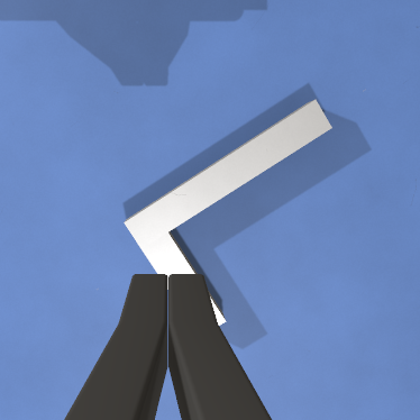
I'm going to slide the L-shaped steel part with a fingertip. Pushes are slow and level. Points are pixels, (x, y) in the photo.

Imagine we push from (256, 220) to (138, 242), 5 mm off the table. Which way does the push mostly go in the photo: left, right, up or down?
left

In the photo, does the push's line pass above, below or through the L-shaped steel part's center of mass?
Below it

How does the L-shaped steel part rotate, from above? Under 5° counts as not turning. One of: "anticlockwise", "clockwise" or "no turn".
clockwise
